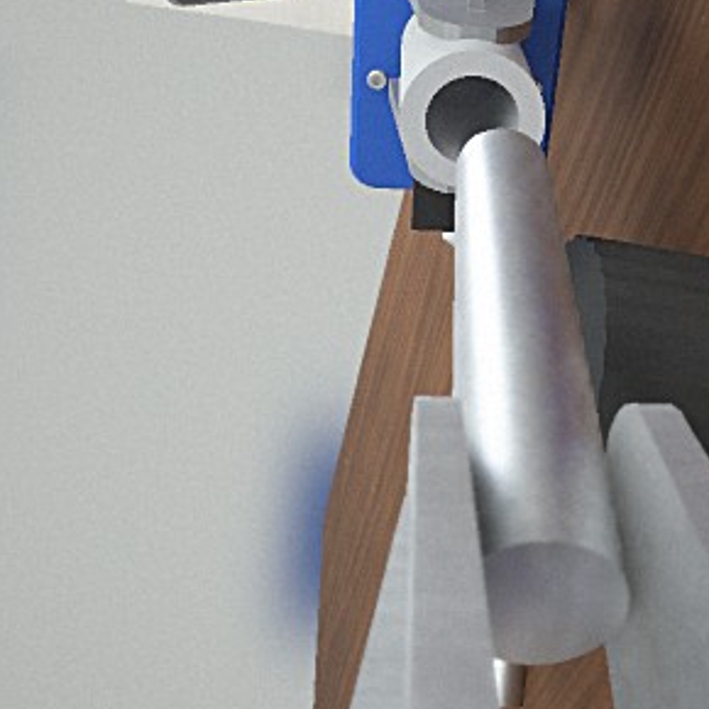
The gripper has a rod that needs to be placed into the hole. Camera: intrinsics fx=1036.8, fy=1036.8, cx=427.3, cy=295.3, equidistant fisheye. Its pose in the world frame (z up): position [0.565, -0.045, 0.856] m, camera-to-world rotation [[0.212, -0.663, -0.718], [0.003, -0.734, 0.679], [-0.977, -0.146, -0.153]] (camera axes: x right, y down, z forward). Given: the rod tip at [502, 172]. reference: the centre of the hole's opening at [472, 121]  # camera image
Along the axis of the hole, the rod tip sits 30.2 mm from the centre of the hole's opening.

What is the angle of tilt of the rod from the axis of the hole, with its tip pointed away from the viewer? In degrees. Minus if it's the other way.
-1
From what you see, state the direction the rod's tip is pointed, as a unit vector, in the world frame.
[-0.30, 0.95, -0.09]
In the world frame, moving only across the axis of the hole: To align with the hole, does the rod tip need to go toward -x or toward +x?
-x
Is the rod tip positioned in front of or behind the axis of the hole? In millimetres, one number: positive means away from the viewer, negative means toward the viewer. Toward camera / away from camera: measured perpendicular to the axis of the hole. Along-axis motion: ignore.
-1.0
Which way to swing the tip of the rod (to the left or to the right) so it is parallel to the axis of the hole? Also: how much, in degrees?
Left, 3 deg
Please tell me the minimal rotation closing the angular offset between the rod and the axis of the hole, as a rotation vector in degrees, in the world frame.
[2, 1, 2]
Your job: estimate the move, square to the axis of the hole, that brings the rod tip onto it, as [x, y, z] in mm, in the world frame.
[-2.1, -0.6, 2.4]
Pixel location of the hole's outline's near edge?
[462, 76]
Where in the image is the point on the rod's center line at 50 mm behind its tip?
[518, 346]
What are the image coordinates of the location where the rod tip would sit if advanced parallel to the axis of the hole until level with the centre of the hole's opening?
[488, 112]
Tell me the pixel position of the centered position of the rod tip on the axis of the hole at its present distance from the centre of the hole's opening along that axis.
[483, 182]
